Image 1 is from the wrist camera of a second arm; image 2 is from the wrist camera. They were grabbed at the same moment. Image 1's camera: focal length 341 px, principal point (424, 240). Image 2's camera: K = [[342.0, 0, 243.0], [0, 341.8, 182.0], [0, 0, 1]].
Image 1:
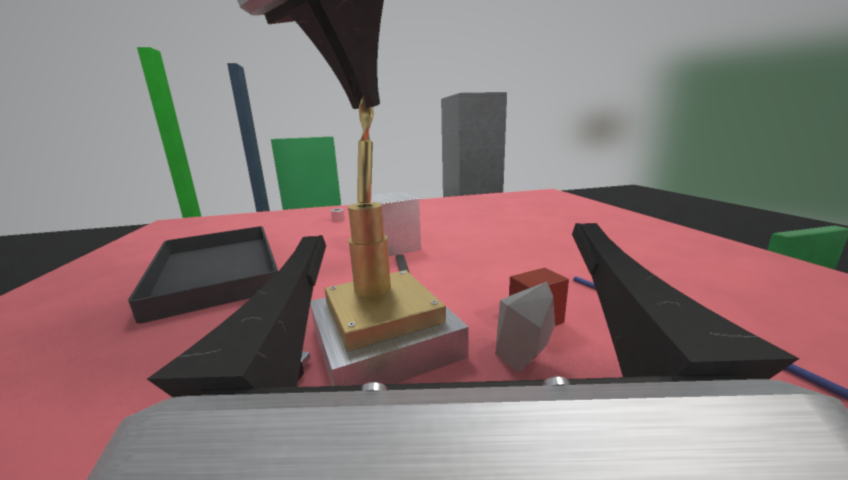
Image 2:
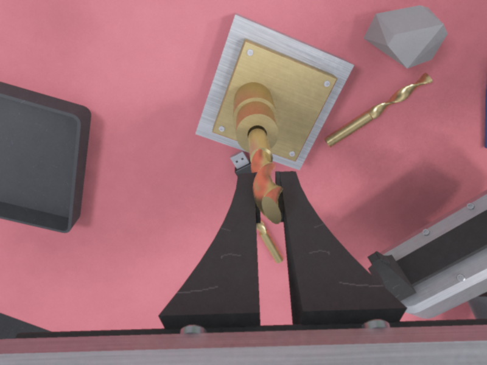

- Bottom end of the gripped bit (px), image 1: (363, 202)
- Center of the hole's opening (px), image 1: (365, 205)
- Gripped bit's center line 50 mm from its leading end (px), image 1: (366, 123)
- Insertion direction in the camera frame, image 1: [0.04, 0.95, 0.32]
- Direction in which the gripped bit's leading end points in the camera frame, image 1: [-0.06, 0.98, 0.21]
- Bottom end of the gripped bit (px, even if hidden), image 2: (257, 137)
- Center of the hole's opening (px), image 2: (257, 134)
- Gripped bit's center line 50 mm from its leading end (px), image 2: (263, 167)
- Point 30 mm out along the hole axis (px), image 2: (260, 159)
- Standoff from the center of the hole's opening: 0.002 m
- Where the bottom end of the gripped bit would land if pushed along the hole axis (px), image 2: (257, 135)
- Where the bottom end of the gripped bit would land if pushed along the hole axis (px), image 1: (364, 205)

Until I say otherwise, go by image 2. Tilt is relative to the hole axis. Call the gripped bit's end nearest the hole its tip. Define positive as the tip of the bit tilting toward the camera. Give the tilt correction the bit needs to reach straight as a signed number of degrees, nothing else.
8

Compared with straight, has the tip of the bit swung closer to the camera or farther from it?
farther
